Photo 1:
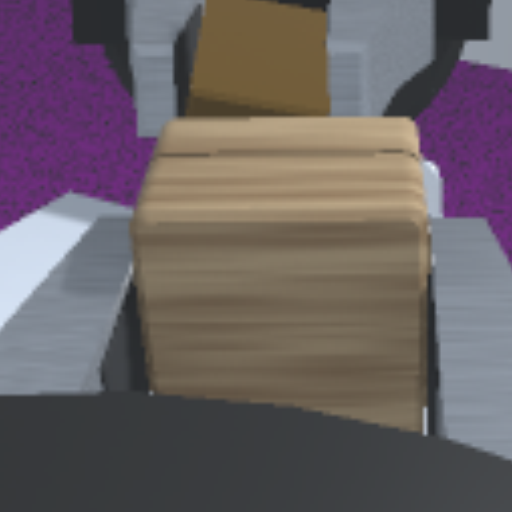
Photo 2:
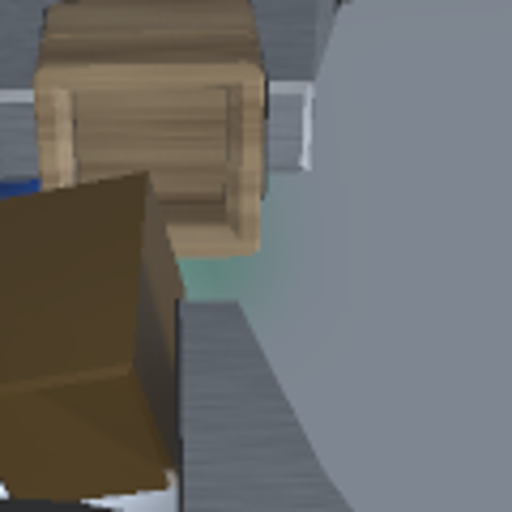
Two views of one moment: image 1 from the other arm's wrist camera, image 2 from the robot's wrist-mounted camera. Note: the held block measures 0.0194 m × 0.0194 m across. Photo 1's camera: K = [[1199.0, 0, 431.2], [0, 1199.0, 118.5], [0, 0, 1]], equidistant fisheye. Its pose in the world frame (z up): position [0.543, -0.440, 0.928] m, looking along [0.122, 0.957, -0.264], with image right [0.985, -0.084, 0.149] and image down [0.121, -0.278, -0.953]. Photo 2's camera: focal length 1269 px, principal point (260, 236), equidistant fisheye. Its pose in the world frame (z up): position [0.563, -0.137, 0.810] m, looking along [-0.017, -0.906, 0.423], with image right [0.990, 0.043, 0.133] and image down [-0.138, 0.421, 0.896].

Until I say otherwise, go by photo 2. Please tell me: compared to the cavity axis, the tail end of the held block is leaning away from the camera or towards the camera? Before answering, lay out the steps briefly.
Tip at (94, 242)
30 mm back along its center line: (73, 413)
If it were straight, that would be at (81, 395)
The difference has a component of 18.7 px away from the camera
At about 6.99 px/mm, that's 18.7 / 6.99 = 2.7 mm
Its tail end leans asin(2.7 / 30) = 5° that way, so its tip points towards the camera
Answer: Away
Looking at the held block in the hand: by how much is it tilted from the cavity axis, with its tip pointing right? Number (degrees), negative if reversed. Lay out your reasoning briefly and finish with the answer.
Tip at (94, 242)
30 mm back along its center line: (73, 413)
If it were straight, that would be at (81, 395)
The difference has a component of 7.9 px left
At about 9.22 px/mm, that's 7.9 / 9.22 = 0.9 mm
Its tail end leans asin(0.9 / 30) = 2° that way, so its tip points right
Answer: 2
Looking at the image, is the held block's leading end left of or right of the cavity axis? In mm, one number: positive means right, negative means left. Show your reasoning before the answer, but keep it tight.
Tip at (94, 242), cavity at (150, 166)
Gap along the axis ≈ 18.6 mm
Pushed straight in, it lands at (100, 169)
Its miss has a component of 49.4 px left
Scale that way ≈ 7.18 px/mm
Offset = 49.4 / 7.18 = 6.9 mm
Answer: -6.9
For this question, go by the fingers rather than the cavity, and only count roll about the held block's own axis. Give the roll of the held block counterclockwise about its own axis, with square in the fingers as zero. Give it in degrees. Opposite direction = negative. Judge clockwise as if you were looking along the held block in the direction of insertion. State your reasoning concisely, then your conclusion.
Across its tip, its midline runs from (27, 254) to (162, 230)
Square in the fingers, that would run from (24, 242) to (164, 242)
So it's rolled about 13° counterclockwise
Answer: 13
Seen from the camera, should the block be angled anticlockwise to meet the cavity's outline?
No
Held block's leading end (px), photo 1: (248, 162)
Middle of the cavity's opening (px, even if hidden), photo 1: (292, 229)
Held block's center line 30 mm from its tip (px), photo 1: (254, 65)
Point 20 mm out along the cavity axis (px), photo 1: (298, 159)
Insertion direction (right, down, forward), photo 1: [0.06, 0.41, -0.91]
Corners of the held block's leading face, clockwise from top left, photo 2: (5, 199), (143, 173), (179, 283), (48, 305)
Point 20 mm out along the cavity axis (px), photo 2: (148, 246)
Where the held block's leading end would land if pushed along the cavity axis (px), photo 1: (237, 228)
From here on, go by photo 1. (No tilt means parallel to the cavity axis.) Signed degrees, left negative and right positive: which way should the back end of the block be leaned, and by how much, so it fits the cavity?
+3°
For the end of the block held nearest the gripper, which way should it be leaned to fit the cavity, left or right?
right
